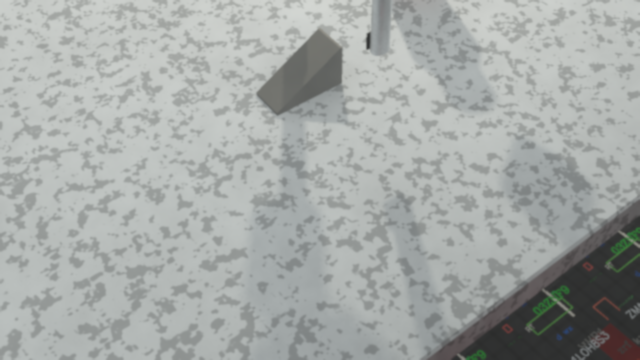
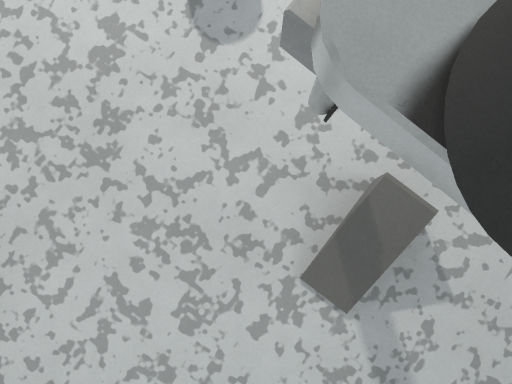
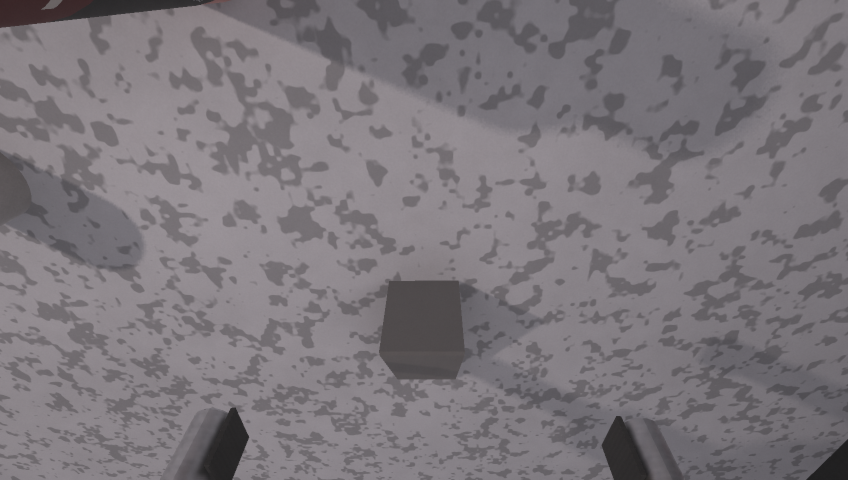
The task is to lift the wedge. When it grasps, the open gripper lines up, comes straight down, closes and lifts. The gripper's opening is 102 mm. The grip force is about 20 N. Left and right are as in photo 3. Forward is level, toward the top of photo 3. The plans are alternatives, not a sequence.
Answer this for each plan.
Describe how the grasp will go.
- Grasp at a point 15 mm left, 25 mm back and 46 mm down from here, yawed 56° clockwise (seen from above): It slips out of the fingers as they lift.
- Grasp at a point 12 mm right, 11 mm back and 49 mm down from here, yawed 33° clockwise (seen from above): It slips out as the fingers close.
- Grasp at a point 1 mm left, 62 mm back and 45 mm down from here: The fingers miss it, and close on air.
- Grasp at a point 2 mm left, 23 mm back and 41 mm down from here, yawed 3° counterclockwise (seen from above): It's held firmly, and lifts cleanly.
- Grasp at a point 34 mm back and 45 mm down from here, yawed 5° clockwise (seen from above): It's held firmly, and lifts cleanly.
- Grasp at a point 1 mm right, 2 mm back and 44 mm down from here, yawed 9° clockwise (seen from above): It's held firmly, and lifts cleanly.
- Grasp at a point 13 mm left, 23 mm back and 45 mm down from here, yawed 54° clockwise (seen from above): It slips out of the fingers as they lift.
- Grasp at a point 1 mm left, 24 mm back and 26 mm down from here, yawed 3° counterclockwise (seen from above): The fingers miss it, and close on air.
